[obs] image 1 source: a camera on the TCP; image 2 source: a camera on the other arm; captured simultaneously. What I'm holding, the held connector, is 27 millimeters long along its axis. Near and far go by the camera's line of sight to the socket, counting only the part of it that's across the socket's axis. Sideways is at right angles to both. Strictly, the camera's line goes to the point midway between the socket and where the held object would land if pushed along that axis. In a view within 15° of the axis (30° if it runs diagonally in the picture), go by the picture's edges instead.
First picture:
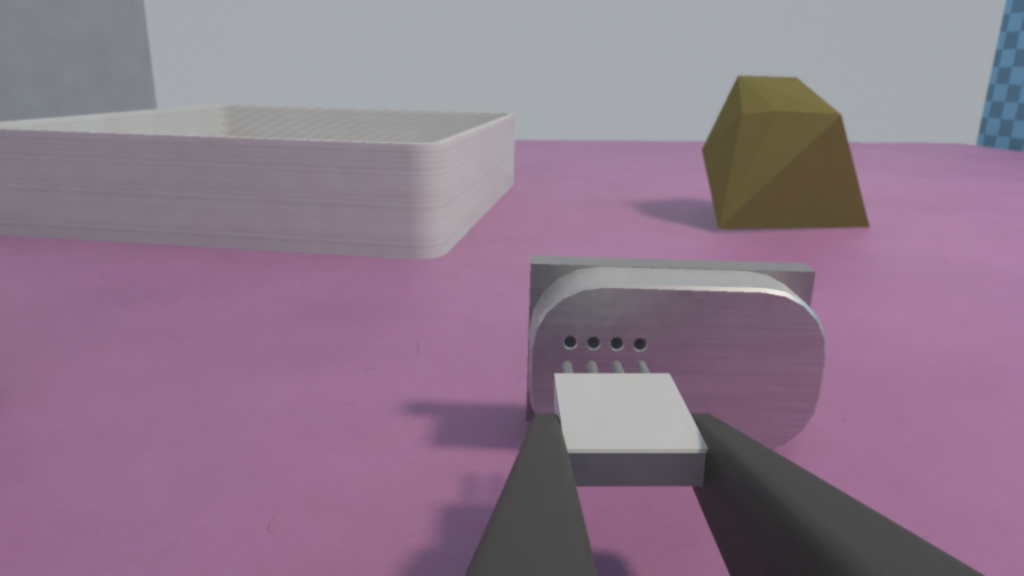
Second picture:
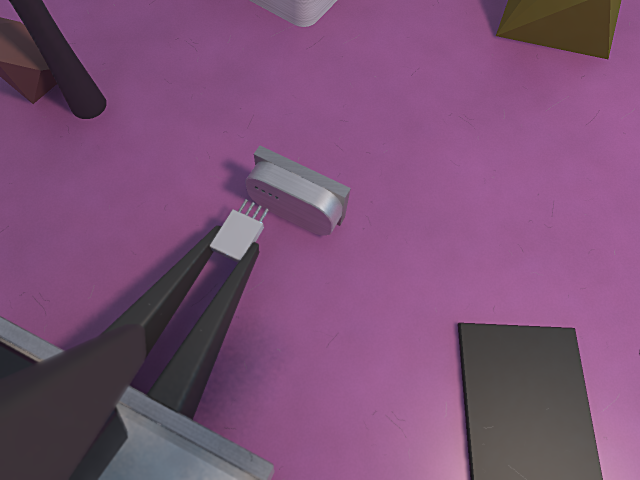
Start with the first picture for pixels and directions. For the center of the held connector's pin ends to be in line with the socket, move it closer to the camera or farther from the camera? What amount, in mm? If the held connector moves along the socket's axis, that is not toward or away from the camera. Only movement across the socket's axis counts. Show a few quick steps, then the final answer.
The first picture: tip at (603, 365), socket at (605, 343)
The second picture: tip at (256, 204), socket at (266, 192)
Let g be the gap along the axis, d the offset away from the first picture's camera, and s the offset to the right in the first picture
s ≈ -0.9 mm
In the first picture it looks 3.0 mm out along the axis: 0.38 g + 0.93 d + 0.01 s = 3.0
In the second picture it looks 6.8 mm out along the axis: 0.92 g + 0.33 d - 0.23 s = 6.8
Solving: g = 7.0 mm, d = 0.4 mm
So: Closer, 0.4 mm
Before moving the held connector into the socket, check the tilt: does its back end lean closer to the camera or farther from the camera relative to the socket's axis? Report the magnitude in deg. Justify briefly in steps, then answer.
Tip at (603, 365)
20 mm back along its center line: (625, 435)
If it were straight, that would be at (619, 434)
The difference has a component of 1.7 px farther from the camera
At about 7.79 px/mm, that's 1.7 / 7.79 = 0.2 mm
Its back end leans asin(0.2 / 20) = 1° that way, so its tip points closer to the camera
So: Farther, 1°
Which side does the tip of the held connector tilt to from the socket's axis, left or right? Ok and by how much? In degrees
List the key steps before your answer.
Tip at (603, 365)
20 mm back along its center line: (625, 435)
If it were straight, that would be at (619, 434)
The difference has a component of 5.6 px right
At about 8.76 px/mm, that's 5.6 / 8.76 = 0.6 mm
Its back end leans asin(0.6 / 20) = 2° that way, so its tip points left
So: Left, 2°
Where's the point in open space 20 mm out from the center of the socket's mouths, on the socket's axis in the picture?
(620, 402)
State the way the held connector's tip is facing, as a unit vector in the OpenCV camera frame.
[0.00, -0.30, 0.95]
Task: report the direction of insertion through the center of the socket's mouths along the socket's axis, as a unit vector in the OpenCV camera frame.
[0.03, -0.29, 0.96]
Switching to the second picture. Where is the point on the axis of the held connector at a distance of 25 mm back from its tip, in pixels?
(228, 251)
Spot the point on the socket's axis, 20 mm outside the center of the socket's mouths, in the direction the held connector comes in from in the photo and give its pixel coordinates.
(243, 228)
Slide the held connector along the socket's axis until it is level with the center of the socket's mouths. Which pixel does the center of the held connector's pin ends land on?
(265, 192)
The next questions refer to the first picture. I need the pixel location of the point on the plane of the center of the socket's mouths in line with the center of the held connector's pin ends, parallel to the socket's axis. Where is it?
(599, 346)
